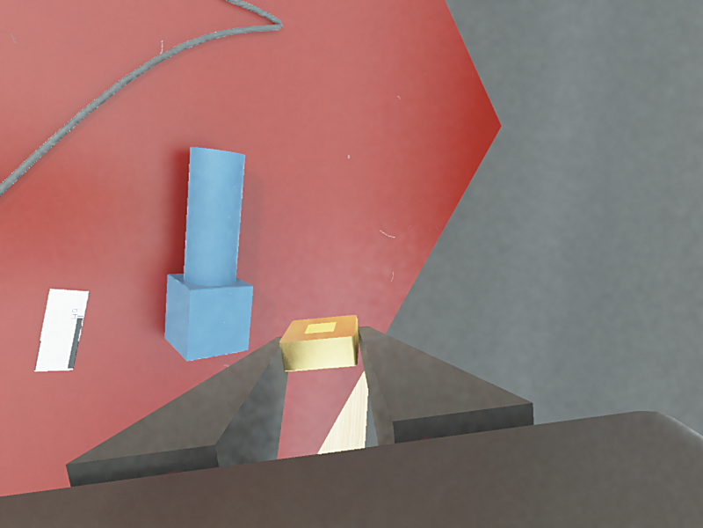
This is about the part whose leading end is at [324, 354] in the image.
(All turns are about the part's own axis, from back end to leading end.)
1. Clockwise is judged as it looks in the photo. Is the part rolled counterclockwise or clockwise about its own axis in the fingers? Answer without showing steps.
clockwise
